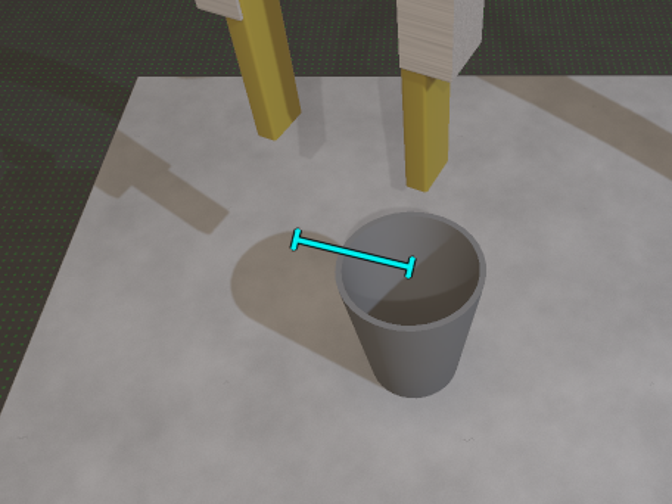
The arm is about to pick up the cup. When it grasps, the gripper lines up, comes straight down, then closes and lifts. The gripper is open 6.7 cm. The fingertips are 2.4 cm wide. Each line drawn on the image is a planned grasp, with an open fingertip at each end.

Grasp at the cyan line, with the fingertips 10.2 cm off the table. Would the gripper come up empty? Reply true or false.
true
